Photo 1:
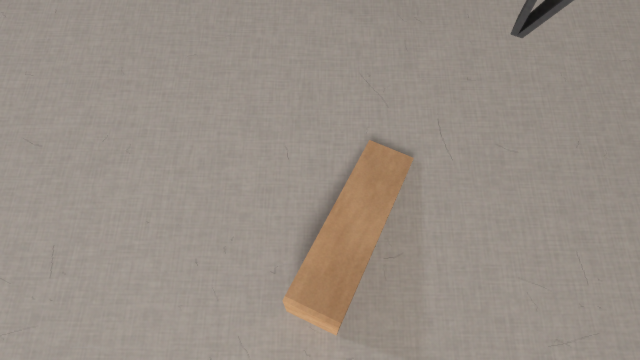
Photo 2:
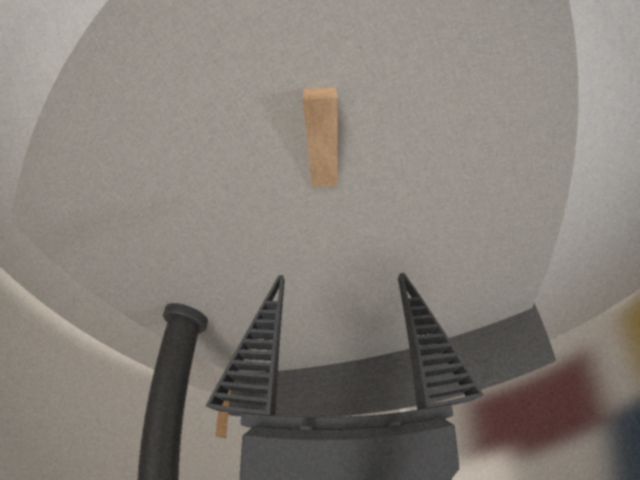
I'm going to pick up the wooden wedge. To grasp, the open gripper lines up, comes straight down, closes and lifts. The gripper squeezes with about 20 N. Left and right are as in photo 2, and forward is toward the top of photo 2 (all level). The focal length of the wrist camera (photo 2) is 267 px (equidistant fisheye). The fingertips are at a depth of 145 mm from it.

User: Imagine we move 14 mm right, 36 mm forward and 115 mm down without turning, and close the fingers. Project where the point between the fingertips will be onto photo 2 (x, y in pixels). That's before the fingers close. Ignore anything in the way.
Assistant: (353, 130)

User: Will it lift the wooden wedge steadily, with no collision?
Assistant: No.

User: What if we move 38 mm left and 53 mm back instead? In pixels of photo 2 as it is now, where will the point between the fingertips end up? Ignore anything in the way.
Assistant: (283, 320)

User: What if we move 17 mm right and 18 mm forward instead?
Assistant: (377, 256)

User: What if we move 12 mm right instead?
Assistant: (363, 277)

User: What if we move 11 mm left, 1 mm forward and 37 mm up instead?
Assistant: (321, 339)

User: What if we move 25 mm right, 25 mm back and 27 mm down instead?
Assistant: (373, 267)

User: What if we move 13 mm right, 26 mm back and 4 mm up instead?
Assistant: (360, 306)

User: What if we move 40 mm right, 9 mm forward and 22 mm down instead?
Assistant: (406, 237)

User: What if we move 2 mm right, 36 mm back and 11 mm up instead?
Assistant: (341, 324)
